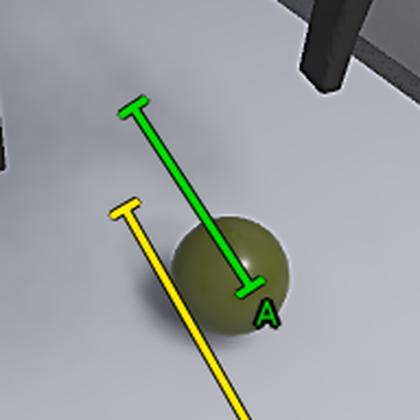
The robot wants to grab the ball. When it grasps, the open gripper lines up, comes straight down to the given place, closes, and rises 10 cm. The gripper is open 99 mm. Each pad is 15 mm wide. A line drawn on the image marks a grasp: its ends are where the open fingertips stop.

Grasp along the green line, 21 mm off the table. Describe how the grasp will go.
A finger hits the ball on the way in.
